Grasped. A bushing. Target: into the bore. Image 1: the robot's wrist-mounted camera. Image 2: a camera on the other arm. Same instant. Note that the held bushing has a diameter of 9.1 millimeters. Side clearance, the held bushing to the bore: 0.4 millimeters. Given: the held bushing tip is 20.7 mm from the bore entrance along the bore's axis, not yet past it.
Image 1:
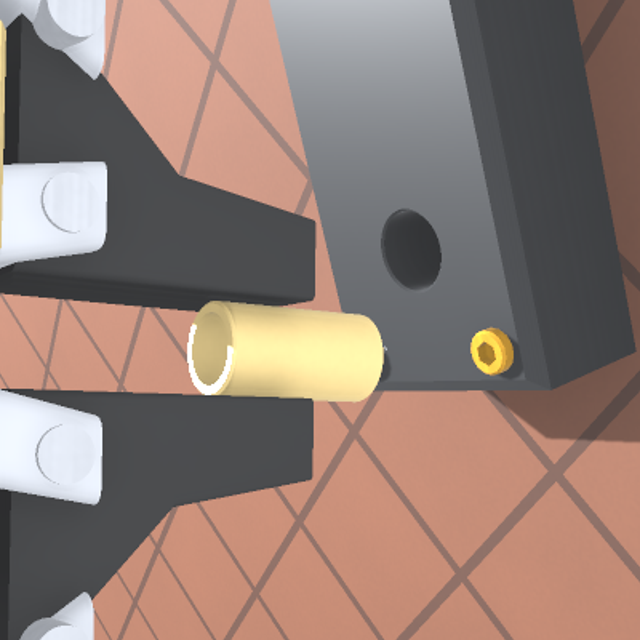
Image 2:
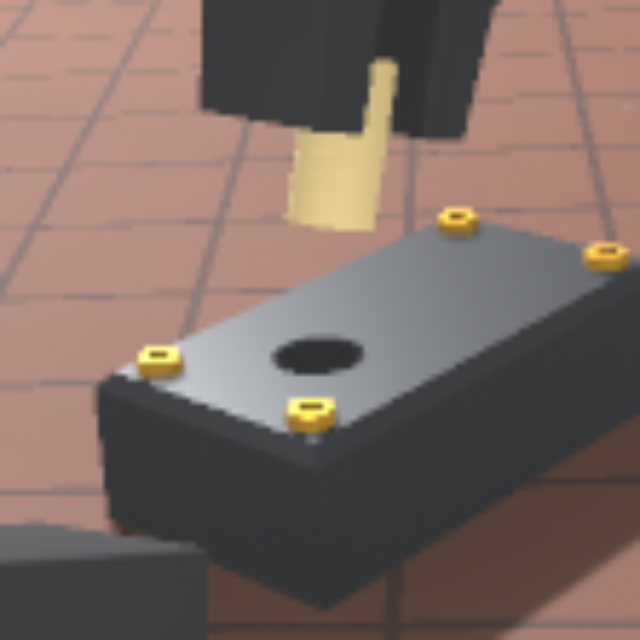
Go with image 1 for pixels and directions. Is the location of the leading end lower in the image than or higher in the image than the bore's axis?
Lower

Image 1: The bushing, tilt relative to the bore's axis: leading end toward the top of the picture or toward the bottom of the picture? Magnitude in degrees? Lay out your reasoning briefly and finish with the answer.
Leading end at (355, 358)
10 mm back along its center line: (275, 353)
If it were straight, that would be at (280, 385)
The difference has a component of 32.0 px toward the top of the picture
At about 10.14 px/mm, that's 32.0 / 10.14 = 3.2 mm
Its tail end leans asin(3.2 / 10) = 19° that way, so its leading end points toward the bottom of the picture
Answer: 19° down

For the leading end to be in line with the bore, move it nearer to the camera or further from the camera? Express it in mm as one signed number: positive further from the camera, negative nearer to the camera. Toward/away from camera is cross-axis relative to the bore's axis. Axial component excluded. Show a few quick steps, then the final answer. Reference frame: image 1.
Image 1: leading end at (355, 358), bore at (410, 251)
Image 2: leading end at (330, 224), bore at (318, 355)
Let g be the gap along the axis, d the offset away from image 1's camera, and s the offset downward in image 1
s ≈ 9.6 mm
In image 1 it looks 8.4 mm out along the axis: 0.74 g + 0.68 d - 0.04 s = 8.4
In image 2 it looks 2.1 mm across the axis (right is positive): -0.81 d - 0.59 s = 2.1
Solving: g = 20.7 mm, d = -9.6 mm
Answer: 9.6
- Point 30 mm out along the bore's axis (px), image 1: (209, 309)
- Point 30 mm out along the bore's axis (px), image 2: (301, 102)
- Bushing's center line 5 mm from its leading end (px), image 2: (336, 176)
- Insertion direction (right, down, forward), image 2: [0.08, 0.92, 0.37]
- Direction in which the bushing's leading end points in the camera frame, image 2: [-0.13, 0.98, 0.14]
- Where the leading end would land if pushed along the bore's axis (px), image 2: (340, 405)
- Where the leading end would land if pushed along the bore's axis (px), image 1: (487, 311)
